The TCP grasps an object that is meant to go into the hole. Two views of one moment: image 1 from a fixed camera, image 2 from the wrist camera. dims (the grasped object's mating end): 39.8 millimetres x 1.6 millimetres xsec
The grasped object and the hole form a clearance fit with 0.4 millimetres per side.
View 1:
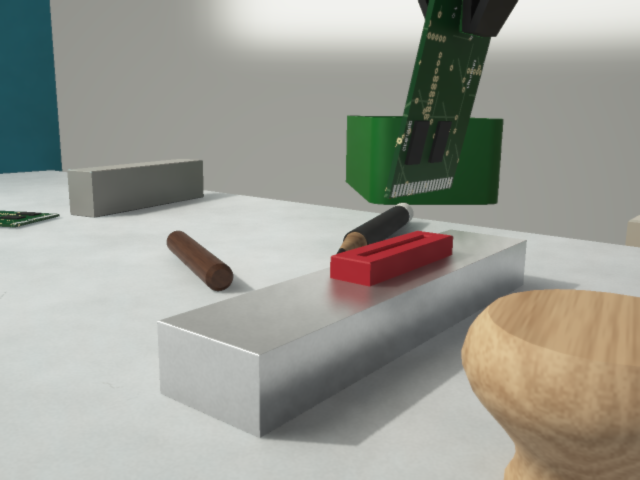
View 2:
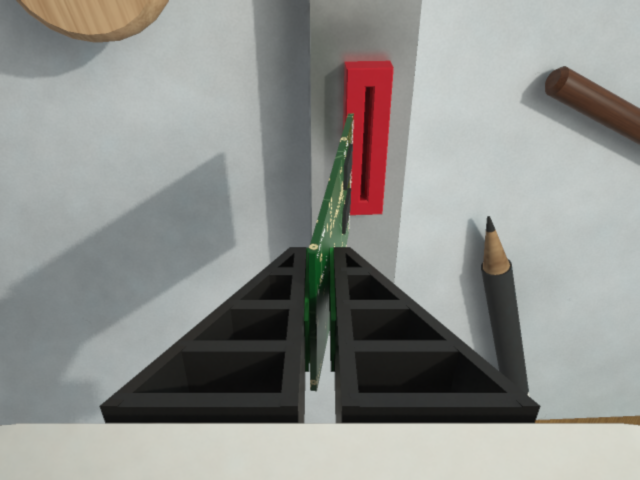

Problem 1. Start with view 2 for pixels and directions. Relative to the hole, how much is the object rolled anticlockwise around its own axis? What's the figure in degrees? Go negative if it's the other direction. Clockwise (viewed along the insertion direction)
0

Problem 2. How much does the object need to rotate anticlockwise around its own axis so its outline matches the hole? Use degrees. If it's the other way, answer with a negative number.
0

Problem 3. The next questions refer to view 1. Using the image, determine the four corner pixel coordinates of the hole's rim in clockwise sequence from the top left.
[358, 254], [424, 234], [429, 235], [364, 256]

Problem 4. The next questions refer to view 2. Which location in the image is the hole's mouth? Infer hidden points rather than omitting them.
[366, 148]

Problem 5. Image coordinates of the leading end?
[348, 175]

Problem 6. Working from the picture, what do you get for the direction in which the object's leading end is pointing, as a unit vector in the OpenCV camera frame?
[0.16, -0.58, 0.80]

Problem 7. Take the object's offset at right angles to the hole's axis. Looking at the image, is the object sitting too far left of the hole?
Yes

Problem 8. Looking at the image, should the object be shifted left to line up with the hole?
No

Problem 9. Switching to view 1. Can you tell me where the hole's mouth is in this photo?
[396, 244]

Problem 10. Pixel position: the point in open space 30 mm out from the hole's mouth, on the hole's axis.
[400, 151]

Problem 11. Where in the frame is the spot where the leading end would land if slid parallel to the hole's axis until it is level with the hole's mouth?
[417, 247]

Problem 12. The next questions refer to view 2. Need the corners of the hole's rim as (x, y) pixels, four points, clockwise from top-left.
[365, 87], [373, 87], [366, 201], [360, 201]

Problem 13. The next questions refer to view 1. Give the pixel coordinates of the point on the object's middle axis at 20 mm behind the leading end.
[436, 128]

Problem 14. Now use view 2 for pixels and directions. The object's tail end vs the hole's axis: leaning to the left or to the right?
left

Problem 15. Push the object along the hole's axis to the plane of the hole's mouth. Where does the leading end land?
[343, 149]

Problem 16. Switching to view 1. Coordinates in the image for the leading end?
[420, 192]

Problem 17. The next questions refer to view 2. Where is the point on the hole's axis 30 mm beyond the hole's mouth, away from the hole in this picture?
[379, 194]

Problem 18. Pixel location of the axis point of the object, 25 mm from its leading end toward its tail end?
[338, 221]
